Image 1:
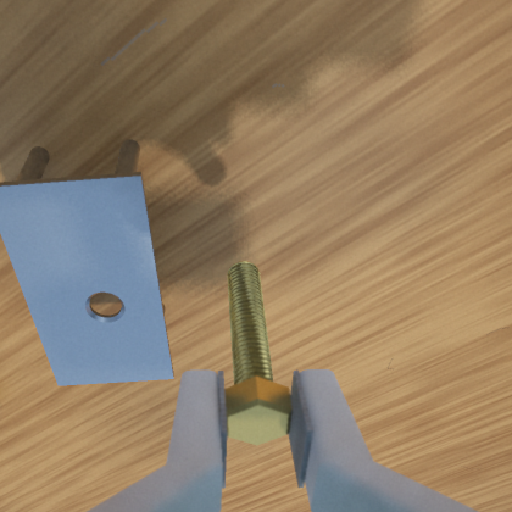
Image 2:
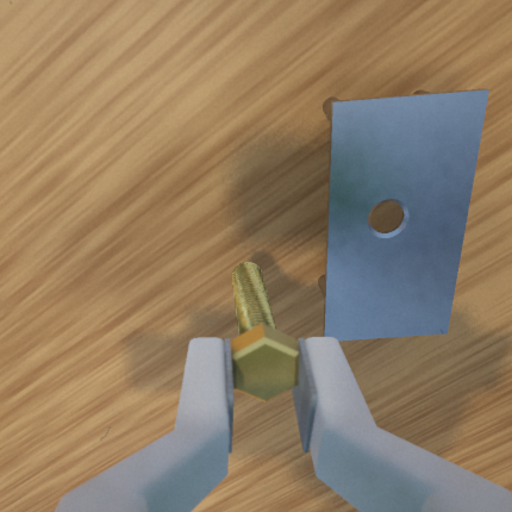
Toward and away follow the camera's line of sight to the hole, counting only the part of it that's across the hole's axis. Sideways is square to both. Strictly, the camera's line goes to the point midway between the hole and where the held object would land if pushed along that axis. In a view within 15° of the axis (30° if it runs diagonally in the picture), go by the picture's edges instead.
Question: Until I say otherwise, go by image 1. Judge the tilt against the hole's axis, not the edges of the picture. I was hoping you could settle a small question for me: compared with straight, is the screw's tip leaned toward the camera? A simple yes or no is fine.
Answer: Yes
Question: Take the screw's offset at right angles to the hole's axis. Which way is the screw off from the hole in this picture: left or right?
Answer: right
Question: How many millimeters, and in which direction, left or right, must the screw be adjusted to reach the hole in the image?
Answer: 34.4 mm, left
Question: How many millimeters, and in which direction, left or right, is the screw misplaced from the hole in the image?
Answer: 34.4 mm, right
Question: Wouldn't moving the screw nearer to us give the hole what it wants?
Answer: No
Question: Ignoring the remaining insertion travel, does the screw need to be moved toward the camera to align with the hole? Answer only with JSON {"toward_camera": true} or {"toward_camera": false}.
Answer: {"toward_camera": false}
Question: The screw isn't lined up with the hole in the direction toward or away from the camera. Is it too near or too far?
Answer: Too near
